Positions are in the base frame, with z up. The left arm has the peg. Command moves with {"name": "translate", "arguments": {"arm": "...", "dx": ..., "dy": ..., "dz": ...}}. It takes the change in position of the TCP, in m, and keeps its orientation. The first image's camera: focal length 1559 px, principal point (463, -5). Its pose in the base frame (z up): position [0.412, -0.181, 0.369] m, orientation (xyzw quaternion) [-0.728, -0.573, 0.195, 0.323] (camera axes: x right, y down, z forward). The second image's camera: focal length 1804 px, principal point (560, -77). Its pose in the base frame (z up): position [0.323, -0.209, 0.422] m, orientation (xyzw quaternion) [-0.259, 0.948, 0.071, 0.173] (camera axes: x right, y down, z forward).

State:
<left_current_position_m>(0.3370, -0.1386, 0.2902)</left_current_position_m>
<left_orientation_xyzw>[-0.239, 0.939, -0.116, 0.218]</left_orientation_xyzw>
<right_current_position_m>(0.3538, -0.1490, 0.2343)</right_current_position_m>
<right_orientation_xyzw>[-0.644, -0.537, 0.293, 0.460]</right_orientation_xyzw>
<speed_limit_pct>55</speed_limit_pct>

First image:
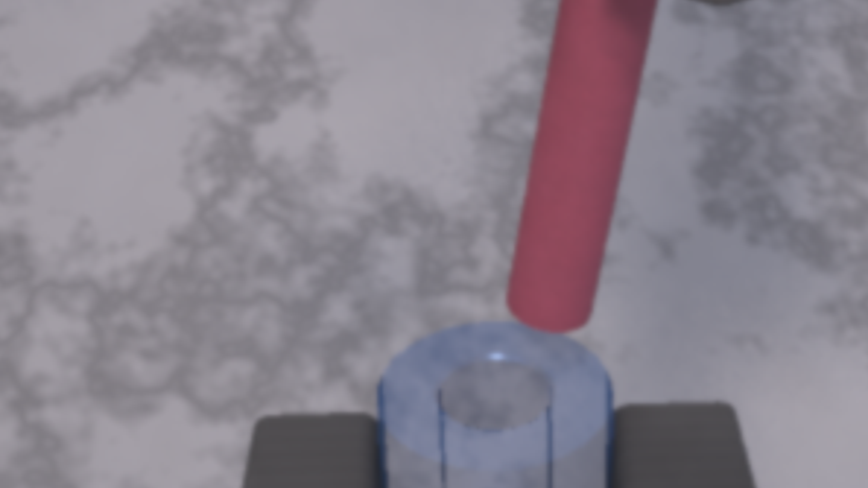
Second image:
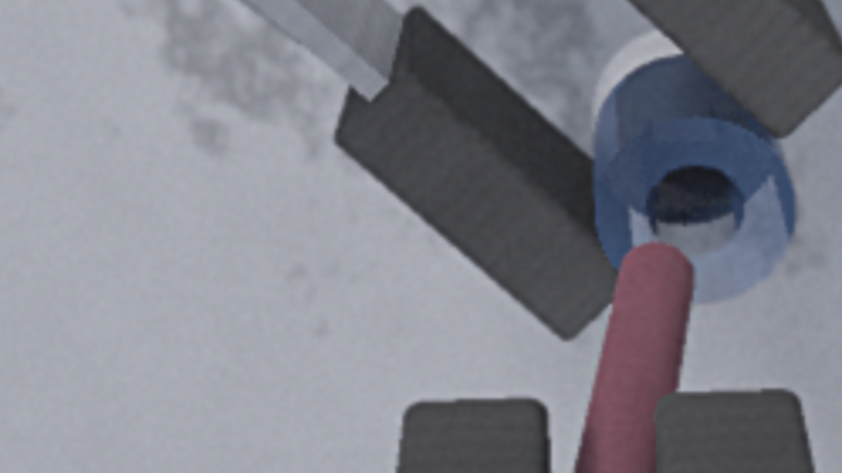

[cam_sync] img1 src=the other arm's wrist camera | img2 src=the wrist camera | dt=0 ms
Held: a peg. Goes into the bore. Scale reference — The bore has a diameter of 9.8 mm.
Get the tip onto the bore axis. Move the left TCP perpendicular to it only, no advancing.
{"name": "translate", "arguments": {"arm": "left", "dx": -0.0024, "dy": -0.0041, "dz": -0.0010}}
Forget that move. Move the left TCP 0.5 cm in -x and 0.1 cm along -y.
{"name": "translate", "arguments": {"arm": "left", "dx": -0.0050, "dy": -0.0010, "dz": 0.0000}}
